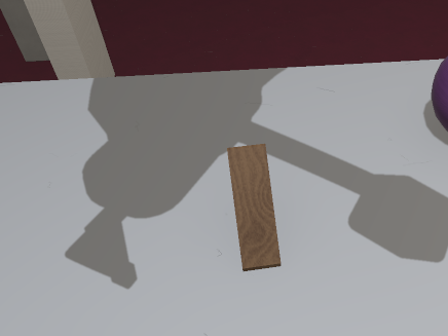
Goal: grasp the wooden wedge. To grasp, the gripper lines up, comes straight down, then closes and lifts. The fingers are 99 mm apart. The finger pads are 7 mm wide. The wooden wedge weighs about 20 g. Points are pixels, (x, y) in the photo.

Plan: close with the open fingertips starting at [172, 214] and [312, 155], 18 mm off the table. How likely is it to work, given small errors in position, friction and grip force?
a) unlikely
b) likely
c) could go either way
c
